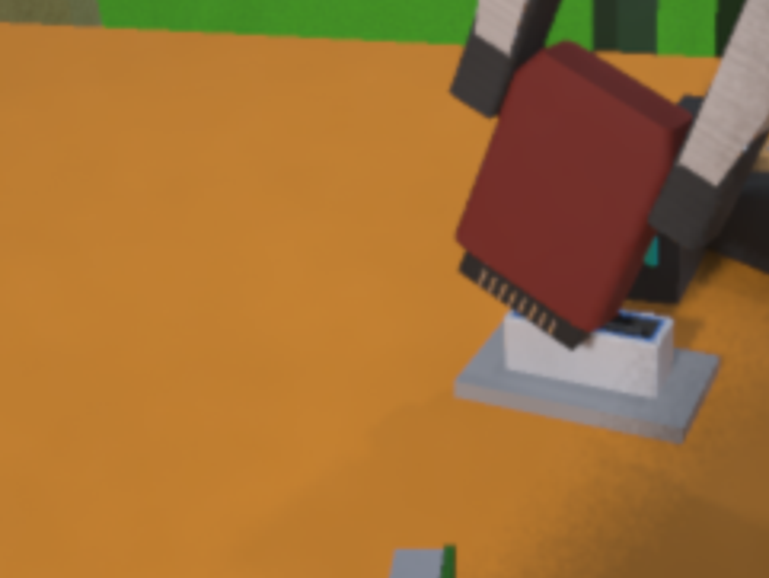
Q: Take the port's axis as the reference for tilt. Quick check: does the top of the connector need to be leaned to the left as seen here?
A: Yes.
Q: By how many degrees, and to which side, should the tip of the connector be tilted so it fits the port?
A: 21° to the right
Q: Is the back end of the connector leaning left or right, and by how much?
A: Right, 21°
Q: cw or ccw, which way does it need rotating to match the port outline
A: ccw
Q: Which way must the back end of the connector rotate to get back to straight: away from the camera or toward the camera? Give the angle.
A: Away from the camera, 7°
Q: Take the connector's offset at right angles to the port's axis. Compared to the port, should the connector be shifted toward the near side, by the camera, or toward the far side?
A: Toward the far side, 5.9 mm.
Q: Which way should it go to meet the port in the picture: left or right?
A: Right
